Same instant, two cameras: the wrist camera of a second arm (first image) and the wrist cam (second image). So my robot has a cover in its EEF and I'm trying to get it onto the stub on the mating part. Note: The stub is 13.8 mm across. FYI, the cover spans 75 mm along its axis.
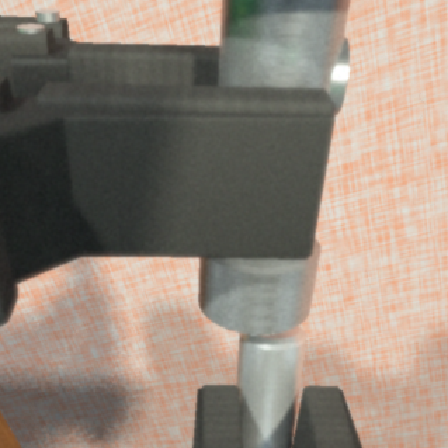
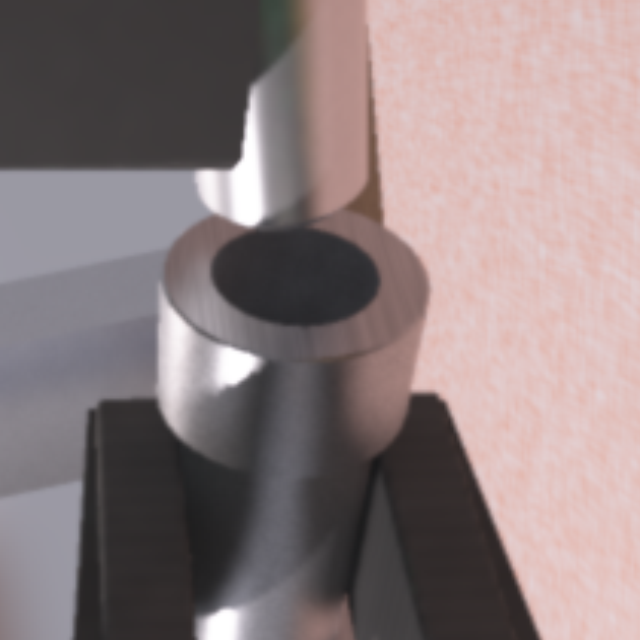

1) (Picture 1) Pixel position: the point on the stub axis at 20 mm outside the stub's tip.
(283, 229)

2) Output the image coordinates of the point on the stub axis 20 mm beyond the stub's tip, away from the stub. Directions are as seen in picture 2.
(294, 376)

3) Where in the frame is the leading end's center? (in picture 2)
(294, 273)

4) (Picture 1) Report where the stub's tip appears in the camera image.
(273, 326)

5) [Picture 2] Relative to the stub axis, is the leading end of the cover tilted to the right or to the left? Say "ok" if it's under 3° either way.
Right

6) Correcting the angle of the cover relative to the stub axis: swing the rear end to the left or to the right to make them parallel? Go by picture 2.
Right

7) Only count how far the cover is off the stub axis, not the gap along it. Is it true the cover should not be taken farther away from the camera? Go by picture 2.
No

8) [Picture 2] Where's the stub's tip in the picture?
(282, 193)

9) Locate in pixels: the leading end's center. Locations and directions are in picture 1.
(254, 303)

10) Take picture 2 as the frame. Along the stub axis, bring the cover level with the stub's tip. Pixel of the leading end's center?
(291, 222)

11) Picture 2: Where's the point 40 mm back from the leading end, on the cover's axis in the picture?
(258, 584)

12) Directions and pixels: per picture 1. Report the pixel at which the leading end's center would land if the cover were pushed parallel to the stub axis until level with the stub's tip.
(252, 326)

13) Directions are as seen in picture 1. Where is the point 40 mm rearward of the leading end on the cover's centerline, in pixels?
(277, 79)

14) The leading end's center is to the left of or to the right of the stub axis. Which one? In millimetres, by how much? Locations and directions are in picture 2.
Right, 1 mm

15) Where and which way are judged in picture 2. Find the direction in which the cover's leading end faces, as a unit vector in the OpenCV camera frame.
[-0.01, -0.70, -0.71]
